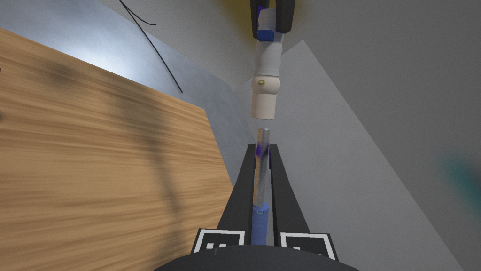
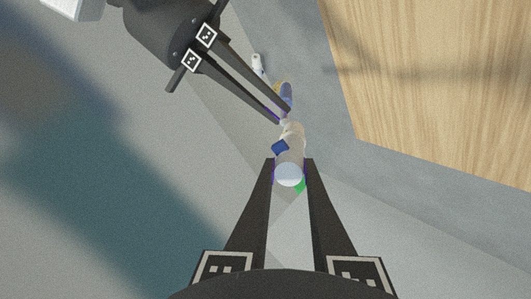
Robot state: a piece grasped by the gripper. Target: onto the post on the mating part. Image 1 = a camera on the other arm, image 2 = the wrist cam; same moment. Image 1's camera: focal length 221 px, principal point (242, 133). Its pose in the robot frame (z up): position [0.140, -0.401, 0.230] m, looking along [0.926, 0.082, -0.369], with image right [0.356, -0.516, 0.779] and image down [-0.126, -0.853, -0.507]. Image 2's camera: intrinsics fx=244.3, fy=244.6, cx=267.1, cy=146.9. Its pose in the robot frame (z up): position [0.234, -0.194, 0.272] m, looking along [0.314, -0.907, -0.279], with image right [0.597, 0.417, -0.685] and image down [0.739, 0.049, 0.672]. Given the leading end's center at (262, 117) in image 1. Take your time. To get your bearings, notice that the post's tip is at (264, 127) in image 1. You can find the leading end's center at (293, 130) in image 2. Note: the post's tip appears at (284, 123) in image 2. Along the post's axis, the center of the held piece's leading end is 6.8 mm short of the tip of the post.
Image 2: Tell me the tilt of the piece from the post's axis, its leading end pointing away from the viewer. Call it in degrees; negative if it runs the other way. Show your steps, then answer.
If it were straight, the piece would be seen about 22° from end-on
It's seen about 22° from end-on
Its back end leans 22 - 22 = 0°
=> 0
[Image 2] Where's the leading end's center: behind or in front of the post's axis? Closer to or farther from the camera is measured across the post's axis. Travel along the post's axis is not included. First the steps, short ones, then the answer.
Image 2: leading end at (293, 130), post at (284, 123)
Image 1: leading end at (262, 117), post at (264, 127)
Let g be the gap along the axis, d the offset away from image 2's camera, and s the offset to the right in image 2
s ≈ 8.7 mm
In image 2 it looks 6.4 mm out along the axis: 0.35 g + 0.93 d - 0.05 s = 6.4
In image 1 it looks 8.0 mm out along the axis: 0.99 g + 0.08 d + 0.09 s = 8.0
Solving: g = 6.9 mm, d = 4.8 mm
=> behind
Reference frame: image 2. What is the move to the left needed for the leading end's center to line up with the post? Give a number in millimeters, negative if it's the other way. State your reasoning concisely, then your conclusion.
Leading end at (293, 130), post at (284, 123)
Gap along the axis ≈ 6.8 mm
Pushed straight on, it lands at (293, 127)
Its miss has a component of 9.5 px to the right
Scale that way ≈ 1.09 px/mm
Offset = 9.5 / 1.09 = 8.7 mm
=> 8.7
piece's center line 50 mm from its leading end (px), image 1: (268, 49)
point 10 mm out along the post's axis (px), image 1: (265, 114)
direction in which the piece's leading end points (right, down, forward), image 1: [-0.08, 0.97, 0.22]
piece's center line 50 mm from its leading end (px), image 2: (290, 156)
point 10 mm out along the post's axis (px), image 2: (284, 127)
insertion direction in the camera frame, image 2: [0.08, -0.44, 0.89]
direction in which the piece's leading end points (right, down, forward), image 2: [0.14, -0.43, 0.89]
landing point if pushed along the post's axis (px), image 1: (261, 126)
